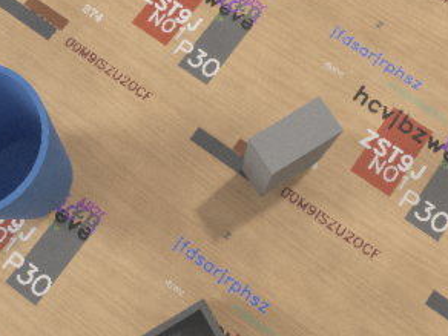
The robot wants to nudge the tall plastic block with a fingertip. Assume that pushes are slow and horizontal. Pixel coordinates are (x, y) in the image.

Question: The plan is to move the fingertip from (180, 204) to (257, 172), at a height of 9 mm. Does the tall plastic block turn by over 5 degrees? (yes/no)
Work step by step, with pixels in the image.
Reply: In the image, it goes mostly right.
The center of mass is at (287, 151). Projected to the push's height, it's at (281, 161).
The push's line passes through the center of mass.
Pushing right, through the center of mass, slides it with almost no turn.
Answer: no
